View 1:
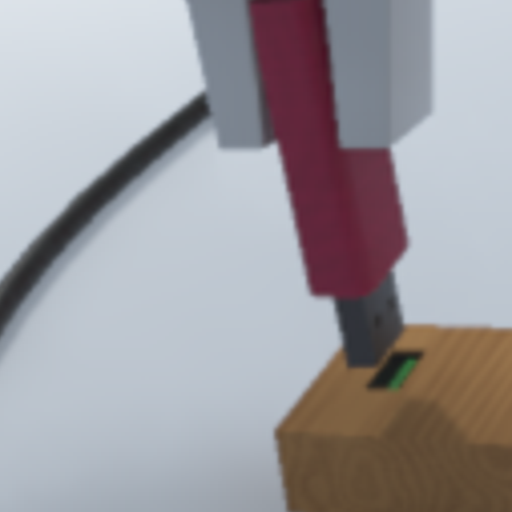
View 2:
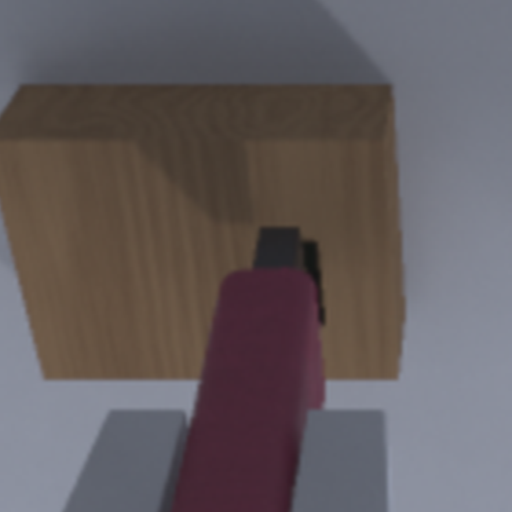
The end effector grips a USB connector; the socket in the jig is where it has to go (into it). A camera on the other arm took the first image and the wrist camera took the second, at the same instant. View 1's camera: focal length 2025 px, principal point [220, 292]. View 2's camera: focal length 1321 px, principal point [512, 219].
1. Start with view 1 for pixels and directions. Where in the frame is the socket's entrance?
[395, 369]
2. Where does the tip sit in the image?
[376, 350]
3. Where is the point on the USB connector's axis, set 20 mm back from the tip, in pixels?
[349, 217]
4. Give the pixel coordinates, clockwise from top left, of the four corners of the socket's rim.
[393, 348], [427, 350], [398, 390], [363, 389]
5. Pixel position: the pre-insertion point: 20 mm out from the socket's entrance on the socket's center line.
[377, 241]
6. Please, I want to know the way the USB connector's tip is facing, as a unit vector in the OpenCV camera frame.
[0.21, 0.91, 0.37]
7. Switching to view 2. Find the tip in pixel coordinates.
[284, 270]
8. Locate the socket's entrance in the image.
[300, 284]
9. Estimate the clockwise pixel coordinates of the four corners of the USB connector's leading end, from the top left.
[258, 226], [300, 224], [309, 313], [269, 314]
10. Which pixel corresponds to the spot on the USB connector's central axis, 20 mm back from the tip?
[267, 388]
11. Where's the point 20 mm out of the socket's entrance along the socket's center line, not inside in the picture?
[274, 396]
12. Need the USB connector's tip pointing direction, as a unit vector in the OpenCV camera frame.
[-0.06, -0.55, 0.84]
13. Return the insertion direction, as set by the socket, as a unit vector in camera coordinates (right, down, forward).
[0.00, -0.55, 0.84]
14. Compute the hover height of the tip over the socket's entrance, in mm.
6.3 mm
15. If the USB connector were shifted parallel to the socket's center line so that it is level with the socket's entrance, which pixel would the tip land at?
[292, 238]
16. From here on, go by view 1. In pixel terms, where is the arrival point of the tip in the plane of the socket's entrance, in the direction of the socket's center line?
[382, 390]
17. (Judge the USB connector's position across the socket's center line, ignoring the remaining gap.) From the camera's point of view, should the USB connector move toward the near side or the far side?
Toward the far side.
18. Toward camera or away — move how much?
6.1 mm away from the camera.
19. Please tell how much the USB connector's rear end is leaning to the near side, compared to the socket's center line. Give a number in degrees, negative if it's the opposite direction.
-1
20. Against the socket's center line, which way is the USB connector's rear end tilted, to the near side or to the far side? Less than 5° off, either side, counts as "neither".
neither
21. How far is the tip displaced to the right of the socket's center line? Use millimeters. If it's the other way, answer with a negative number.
-2.2
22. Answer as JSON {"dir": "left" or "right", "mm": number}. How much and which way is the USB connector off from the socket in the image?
{"dir": "left", "mm": 2.2}
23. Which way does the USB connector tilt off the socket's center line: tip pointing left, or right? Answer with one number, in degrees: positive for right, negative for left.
3
